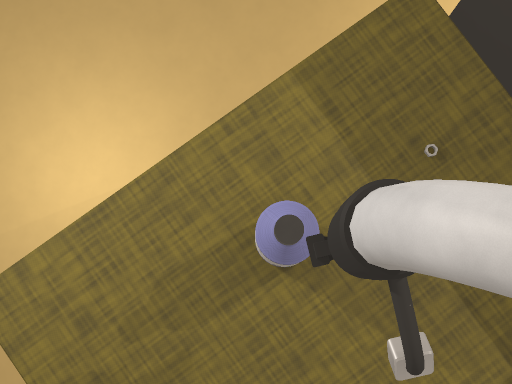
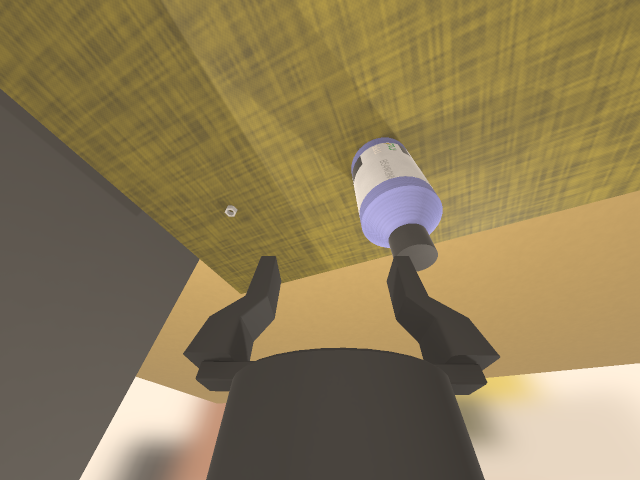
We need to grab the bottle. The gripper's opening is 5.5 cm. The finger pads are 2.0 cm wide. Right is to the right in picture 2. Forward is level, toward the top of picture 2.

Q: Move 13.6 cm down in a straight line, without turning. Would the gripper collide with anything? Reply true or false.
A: true
